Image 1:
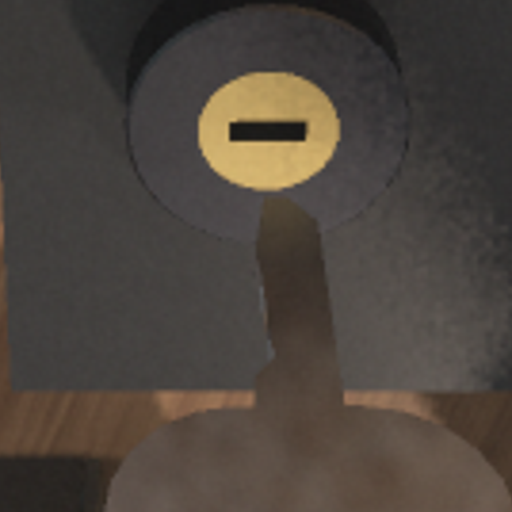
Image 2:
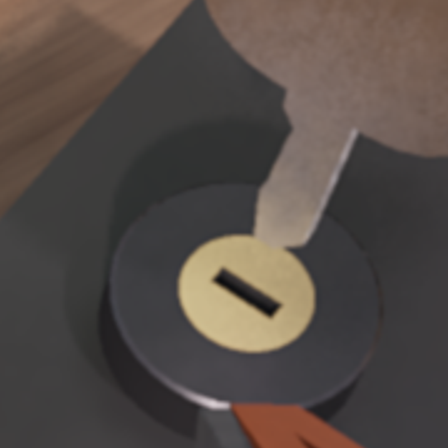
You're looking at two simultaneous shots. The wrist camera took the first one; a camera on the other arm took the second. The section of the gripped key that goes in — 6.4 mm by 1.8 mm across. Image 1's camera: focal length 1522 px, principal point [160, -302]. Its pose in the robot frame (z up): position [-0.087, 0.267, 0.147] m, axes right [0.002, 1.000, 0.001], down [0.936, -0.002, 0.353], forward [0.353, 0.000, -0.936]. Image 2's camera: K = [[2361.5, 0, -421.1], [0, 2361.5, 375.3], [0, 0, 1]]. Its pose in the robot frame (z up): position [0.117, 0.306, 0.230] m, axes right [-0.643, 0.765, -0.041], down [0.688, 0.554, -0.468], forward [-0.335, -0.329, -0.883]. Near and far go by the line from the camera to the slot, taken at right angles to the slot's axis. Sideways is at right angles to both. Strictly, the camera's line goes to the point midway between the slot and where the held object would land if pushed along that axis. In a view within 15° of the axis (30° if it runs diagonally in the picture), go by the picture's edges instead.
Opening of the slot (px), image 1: [268, 131]
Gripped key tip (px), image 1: [275, 206]
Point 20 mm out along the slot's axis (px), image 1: [286, 294]
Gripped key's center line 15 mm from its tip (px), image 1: [290, 343]
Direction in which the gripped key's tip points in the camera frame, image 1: [0.00, -0.35, 0.94]
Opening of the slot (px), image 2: [246, 293]
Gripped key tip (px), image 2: [269, 236]
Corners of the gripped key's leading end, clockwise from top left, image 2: [265, 223], [284, 235], [273, 248], [254, 237]
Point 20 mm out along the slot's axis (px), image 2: [294, 178]
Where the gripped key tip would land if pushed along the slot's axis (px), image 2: [246, 291]
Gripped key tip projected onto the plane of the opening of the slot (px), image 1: [267, 130]
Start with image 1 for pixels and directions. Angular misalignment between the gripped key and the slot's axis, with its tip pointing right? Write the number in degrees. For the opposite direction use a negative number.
0
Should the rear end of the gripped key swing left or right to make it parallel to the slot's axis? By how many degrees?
0 deg
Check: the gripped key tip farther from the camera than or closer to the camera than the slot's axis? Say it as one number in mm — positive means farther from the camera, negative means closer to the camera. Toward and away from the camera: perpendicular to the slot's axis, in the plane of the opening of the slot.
0
